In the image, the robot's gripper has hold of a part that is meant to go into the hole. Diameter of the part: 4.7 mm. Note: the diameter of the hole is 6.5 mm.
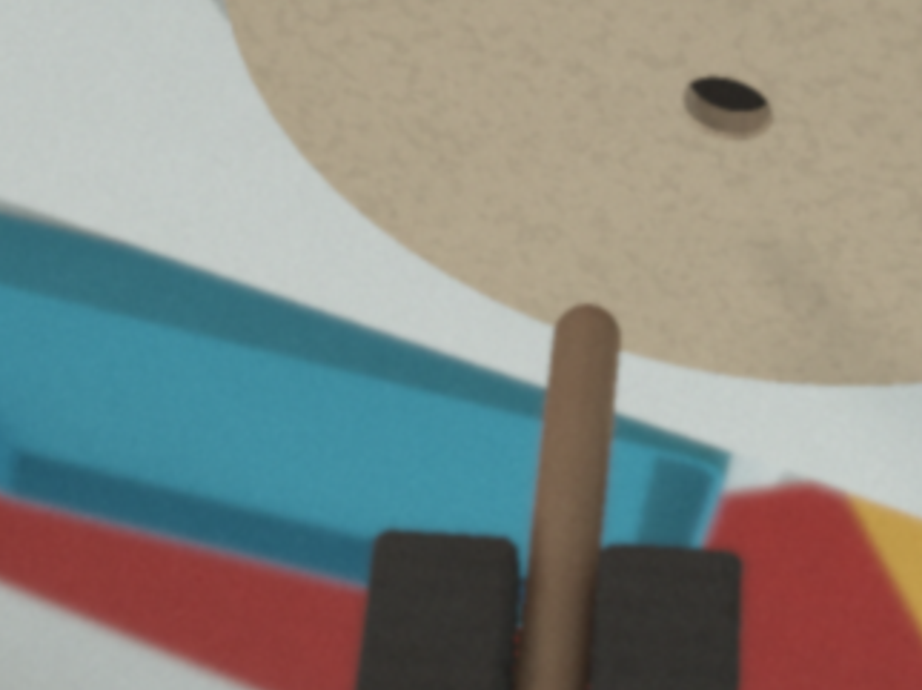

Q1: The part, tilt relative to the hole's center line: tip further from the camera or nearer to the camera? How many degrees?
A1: 1° further
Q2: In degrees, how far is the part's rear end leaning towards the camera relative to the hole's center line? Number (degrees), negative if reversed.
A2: 1
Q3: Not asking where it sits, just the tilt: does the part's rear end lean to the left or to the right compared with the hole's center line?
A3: right
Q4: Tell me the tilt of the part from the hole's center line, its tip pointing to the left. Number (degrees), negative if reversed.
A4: 9
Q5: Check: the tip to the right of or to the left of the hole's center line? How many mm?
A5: 5.5 mm left
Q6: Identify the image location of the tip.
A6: (590, 309)
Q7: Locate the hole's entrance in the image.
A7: (724, 109)
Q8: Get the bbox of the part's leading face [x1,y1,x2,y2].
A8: [574, 301, 605, 316]
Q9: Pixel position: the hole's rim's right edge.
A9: (767, 121)
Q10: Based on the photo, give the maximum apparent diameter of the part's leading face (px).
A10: 31
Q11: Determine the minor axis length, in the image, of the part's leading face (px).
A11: 15
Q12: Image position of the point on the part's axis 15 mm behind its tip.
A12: (568, 512)
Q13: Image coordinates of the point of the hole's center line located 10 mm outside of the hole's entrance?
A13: (695, 225)
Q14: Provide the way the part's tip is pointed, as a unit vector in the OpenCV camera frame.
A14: [0.08, -0.93, 0.36]
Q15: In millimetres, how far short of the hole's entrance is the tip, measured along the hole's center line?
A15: 18.3 mm
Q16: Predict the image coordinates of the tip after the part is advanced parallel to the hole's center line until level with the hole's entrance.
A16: (650, 92)
